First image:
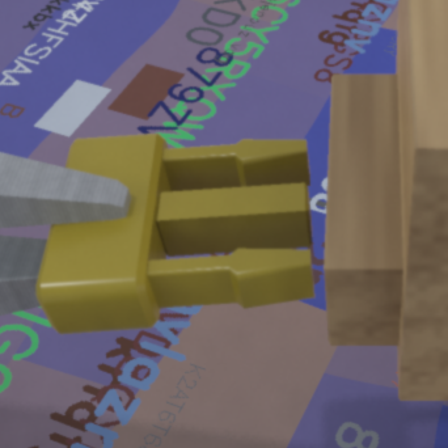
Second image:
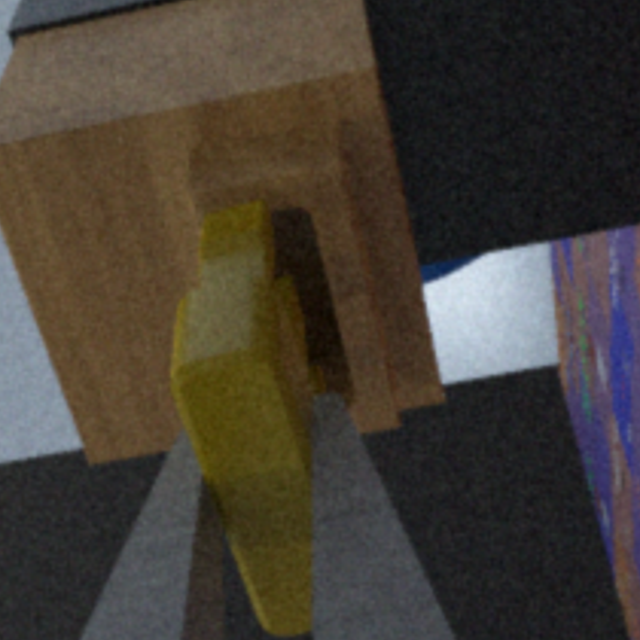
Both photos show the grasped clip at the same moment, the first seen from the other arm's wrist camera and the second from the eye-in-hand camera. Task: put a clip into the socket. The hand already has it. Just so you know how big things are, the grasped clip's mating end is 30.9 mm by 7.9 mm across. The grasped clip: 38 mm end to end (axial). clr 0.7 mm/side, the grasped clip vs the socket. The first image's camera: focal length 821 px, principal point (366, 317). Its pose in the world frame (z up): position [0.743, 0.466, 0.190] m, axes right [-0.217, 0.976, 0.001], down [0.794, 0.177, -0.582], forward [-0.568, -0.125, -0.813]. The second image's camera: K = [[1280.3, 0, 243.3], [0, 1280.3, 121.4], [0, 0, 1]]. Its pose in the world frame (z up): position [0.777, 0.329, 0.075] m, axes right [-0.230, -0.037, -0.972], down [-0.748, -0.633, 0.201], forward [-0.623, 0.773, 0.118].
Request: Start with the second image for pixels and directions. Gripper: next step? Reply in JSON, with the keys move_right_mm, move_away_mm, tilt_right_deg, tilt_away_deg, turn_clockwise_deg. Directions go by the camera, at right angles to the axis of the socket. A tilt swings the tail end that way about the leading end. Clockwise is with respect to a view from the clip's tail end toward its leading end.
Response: {"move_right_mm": 4.2, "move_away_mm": 4.4, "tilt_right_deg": -1, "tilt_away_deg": 4, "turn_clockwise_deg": 3}
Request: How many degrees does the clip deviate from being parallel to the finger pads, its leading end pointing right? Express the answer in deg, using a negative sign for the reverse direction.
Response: -2
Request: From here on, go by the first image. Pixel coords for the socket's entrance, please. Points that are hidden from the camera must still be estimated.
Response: (330, 205)
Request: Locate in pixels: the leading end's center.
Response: (310, 215)
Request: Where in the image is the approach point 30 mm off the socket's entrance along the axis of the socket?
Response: (145, 204)
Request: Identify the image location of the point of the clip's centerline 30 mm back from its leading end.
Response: (117, 228)
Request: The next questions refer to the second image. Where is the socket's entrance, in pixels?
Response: (299, 316)
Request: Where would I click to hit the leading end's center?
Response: (266, 301)
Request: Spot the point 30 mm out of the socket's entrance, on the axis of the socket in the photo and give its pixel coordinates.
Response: (306, 481)
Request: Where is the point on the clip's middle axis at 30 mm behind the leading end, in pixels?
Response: (269, 452)
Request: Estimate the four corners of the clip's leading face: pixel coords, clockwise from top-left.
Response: (202, 215), (265, 198), (326, 383), (267, 398)
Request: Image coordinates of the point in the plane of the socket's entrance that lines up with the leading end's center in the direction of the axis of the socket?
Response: (266, 289)
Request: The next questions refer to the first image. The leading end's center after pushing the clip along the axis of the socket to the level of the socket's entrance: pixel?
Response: (328, 215)
